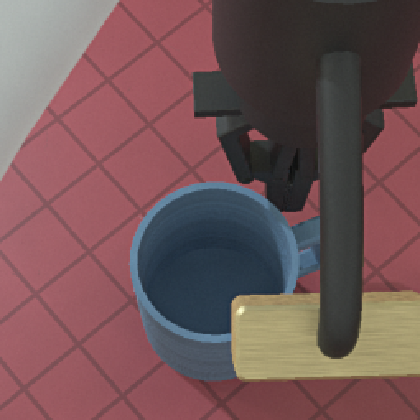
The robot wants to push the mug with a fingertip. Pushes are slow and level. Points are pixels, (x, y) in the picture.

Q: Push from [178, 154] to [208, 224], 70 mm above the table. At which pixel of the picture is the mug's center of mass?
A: [224, 287]

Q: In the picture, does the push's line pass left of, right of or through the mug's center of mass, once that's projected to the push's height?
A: Through it

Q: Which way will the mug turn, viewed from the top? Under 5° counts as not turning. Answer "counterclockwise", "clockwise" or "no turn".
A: no turn
